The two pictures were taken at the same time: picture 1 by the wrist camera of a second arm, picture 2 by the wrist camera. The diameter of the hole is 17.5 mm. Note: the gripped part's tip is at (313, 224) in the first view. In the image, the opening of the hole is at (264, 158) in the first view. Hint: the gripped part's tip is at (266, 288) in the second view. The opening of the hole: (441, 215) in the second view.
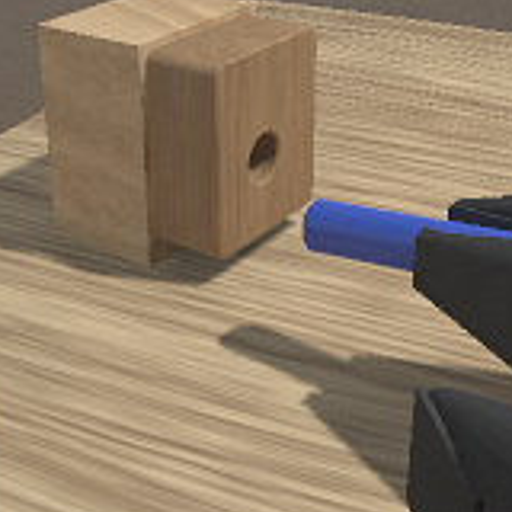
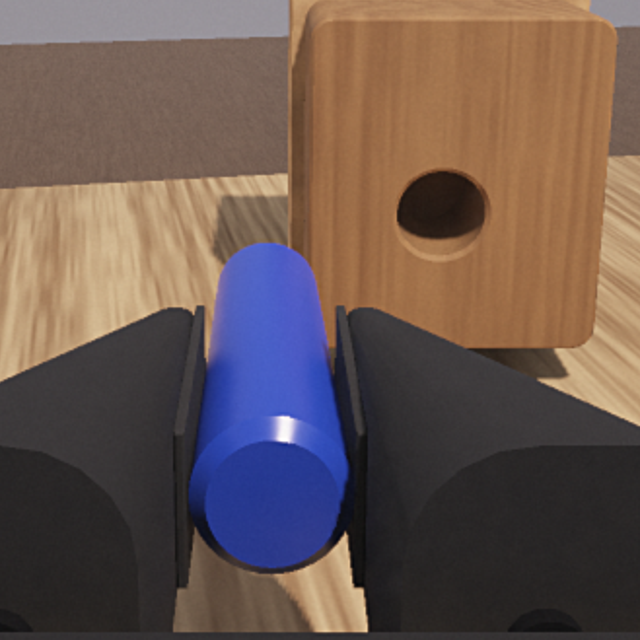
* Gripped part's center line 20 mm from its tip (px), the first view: (374, 236)
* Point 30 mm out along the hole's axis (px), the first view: (342, 180)
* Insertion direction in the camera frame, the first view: [-0.79, -0.26, 0.56]
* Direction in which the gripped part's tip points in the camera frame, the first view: [-0.79, -0.15, 0.60]
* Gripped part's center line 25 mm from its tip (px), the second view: (268, 342)
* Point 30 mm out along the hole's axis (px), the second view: (471, 273)
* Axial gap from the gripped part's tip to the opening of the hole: 41 mm
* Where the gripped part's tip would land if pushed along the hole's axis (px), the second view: (267, 206)
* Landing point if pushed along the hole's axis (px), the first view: (201, 189)

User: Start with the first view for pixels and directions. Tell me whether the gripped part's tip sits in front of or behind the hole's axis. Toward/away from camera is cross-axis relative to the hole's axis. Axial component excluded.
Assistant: In front

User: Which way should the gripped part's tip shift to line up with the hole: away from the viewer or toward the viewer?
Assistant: Away

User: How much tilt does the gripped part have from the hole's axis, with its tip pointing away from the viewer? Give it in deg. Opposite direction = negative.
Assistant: 2.7

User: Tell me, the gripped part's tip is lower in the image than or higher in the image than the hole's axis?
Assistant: Lower

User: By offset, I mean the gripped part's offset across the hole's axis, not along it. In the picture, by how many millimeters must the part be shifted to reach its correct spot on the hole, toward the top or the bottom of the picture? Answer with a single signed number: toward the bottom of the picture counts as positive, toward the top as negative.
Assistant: -15 mm

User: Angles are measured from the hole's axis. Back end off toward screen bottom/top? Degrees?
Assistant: Toward screen top, 6.0°

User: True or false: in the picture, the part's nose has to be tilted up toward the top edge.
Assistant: True

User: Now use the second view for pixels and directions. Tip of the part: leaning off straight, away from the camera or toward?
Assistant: Away

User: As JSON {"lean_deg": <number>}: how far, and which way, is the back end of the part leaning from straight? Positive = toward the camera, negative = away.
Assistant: {"lean_deg": 6.2}
